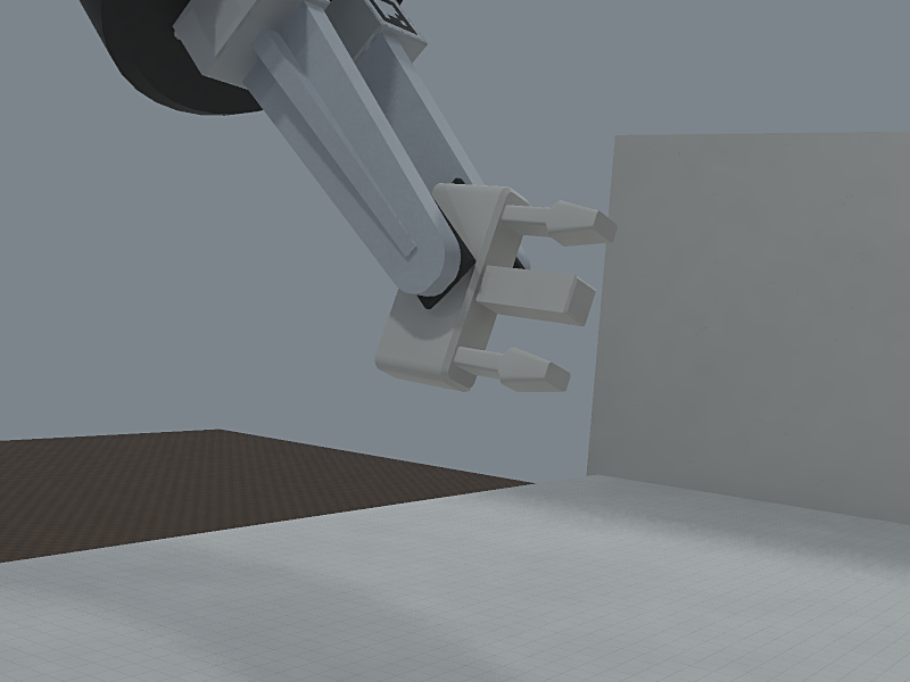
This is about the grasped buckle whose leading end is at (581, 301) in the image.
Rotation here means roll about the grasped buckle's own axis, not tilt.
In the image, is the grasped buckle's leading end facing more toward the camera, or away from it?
toward

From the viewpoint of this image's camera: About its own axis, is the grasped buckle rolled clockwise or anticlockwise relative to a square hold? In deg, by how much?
clockwise, 15°

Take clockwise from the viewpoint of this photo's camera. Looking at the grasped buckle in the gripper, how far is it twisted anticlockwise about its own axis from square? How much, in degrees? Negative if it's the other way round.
-15
